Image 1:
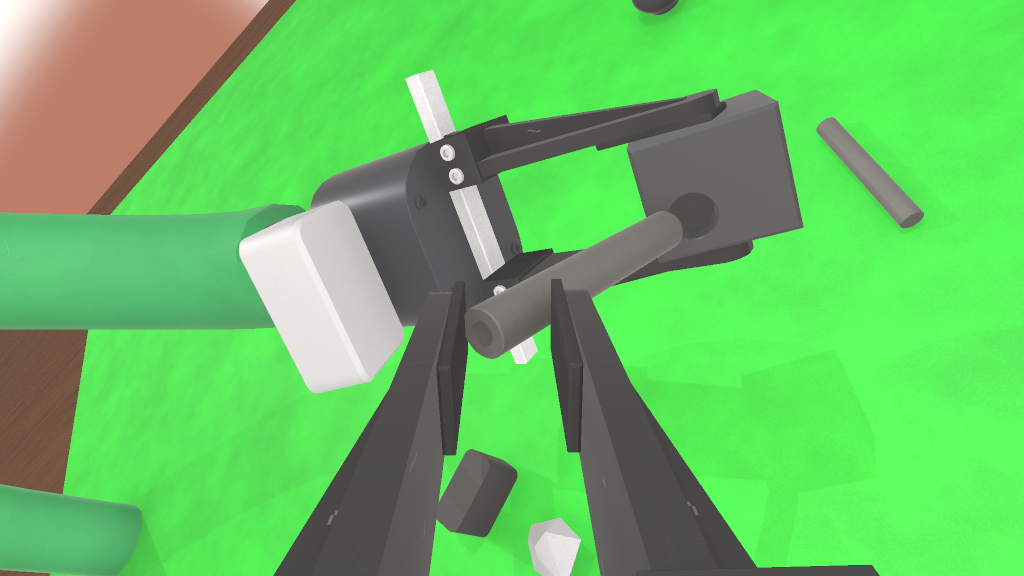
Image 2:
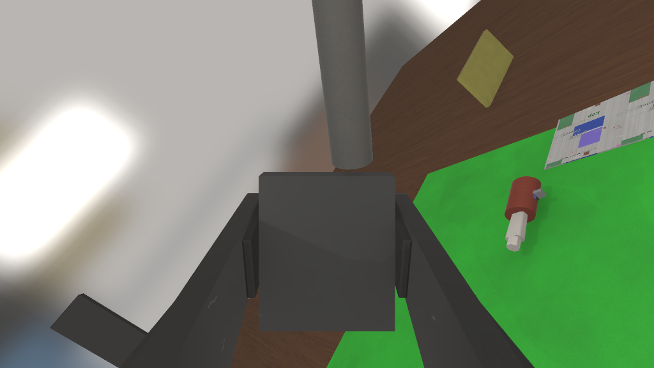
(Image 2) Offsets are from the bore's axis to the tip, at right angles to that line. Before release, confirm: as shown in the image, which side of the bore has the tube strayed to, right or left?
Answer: Right
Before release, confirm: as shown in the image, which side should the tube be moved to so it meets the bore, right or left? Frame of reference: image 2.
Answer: Left
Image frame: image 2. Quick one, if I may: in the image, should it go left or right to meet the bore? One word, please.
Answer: left
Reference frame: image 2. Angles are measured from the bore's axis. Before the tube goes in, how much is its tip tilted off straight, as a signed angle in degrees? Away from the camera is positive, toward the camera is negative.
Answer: +27°
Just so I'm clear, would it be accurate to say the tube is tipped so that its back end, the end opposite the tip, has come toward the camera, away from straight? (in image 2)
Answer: Yes
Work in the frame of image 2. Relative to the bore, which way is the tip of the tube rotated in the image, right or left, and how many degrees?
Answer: Right, 5 degrees
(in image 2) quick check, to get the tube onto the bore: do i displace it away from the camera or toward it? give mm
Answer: away from the camera, 8 mm
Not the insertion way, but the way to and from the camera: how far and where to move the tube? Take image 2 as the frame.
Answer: 8 mm farther from the camera
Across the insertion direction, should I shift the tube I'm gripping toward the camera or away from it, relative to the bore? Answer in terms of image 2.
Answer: I should shift it away from the camera.
